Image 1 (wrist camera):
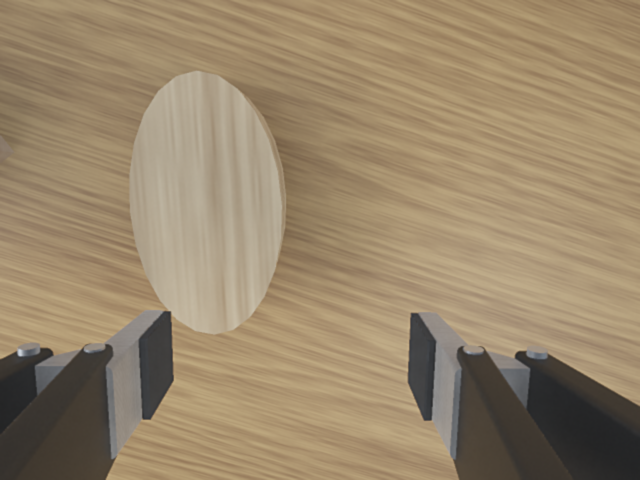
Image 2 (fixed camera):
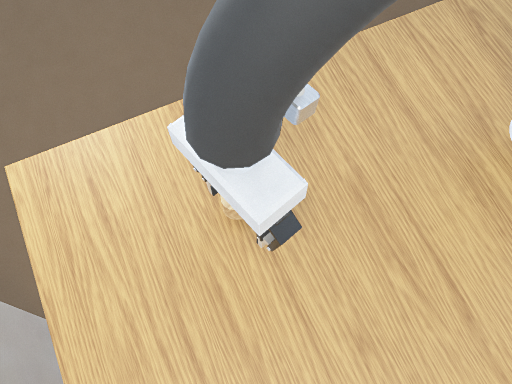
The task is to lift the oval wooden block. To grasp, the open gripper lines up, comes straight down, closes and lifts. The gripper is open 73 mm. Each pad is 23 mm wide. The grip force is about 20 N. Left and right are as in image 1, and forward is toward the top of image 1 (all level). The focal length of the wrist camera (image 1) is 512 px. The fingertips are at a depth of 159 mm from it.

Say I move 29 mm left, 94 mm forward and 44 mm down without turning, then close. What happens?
It slips out as the fingers close.
